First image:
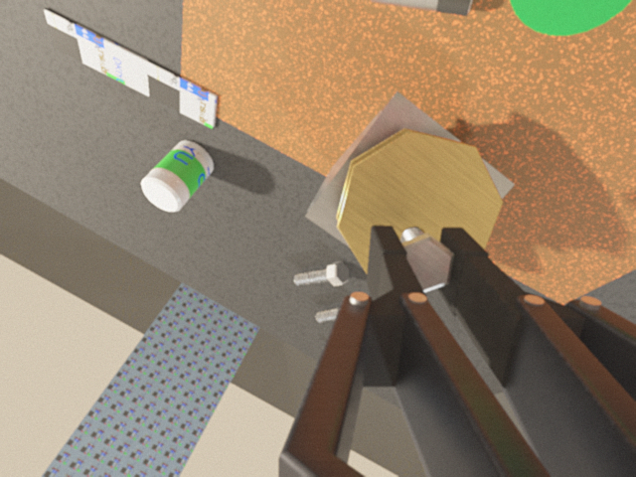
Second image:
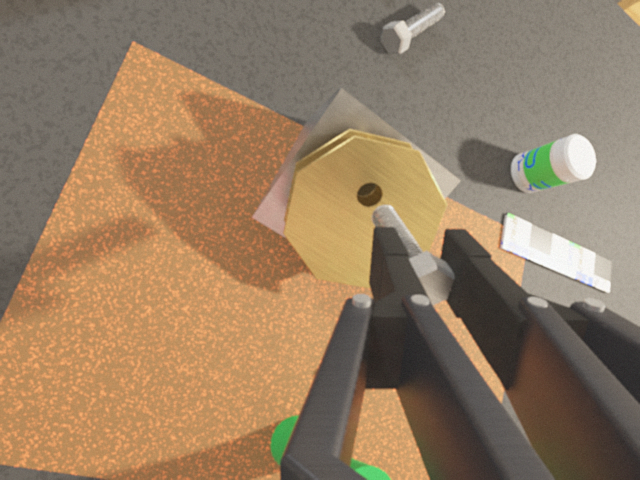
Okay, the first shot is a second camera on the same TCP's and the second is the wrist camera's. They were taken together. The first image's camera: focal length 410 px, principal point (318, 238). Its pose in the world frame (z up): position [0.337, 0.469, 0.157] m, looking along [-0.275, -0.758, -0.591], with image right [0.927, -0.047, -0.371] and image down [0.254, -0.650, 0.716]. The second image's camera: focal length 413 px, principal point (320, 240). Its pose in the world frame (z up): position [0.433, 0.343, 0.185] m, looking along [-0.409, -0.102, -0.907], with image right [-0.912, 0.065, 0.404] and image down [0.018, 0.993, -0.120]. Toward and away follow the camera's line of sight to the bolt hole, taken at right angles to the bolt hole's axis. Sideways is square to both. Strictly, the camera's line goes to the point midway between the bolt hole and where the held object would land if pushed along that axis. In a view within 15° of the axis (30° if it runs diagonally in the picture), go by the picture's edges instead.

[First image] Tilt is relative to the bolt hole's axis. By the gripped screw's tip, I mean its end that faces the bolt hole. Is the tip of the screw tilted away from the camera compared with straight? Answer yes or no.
yes
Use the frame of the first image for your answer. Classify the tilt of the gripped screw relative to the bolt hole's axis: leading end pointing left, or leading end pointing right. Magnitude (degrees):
Right, 1°
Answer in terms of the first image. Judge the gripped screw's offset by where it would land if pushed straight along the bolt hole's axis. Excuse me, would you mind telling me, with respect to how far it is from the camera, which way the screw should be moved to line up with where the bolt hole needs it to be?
Farther from the camera
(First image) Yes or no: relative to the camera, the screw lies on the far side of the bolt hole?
No
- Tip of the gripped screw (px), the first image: (413, 239)
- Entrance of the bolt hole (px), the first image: (414, 238)
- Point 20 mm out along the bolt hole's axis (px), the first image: (422, 251)
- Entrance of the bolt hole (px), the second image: (369, 195)
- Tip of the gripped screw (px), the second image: (382, 215)
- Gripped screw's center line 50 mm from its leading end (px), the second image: (424, 280)
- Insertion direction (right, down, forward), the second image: [-0.07, -0.42, 0.91]
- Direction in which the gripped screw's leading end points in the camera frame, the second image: [-0.19, -0.54, 0.82]
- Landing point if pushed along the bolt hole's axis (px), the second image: (376, 204)
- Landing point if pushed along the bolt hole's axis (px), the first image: (407, 229)
